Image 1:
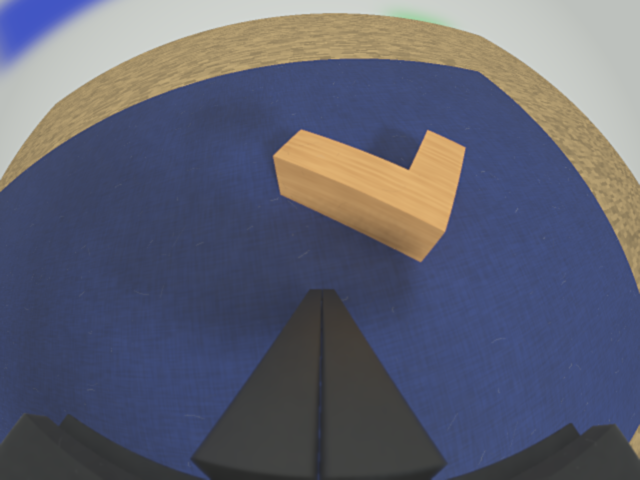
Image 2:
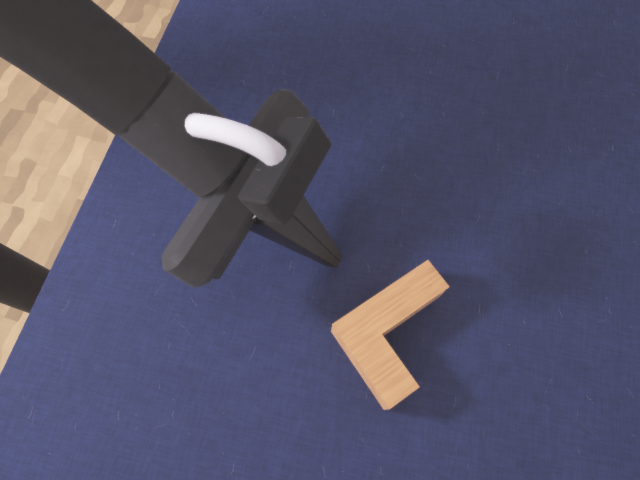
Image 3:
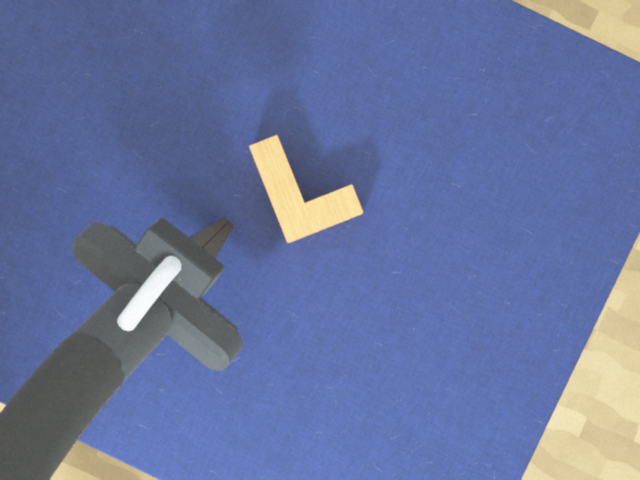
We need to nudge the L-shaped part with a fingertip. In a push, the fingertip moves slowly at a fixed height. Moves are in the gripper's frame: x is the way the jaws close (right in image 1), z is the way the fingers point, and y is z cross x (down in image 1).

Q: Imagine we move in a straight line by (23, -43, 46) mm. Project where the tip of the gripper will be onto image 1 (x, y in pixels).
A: (364, 191)

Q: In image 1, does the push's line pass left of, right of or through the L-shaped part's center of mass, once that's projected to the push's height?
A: Left of it

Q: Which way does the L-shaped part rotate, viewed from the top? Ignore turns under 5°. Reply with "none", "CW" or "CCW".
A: CW

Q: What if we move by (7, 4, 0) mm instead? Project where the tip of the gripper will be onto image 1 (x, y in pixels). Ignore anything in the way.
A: (336, 309)

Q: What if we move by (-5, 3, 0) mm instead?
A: (311, 306)

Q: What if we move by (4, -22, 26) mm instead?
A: (330, 236)

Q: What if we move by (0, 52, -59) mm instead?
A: (318, 475)
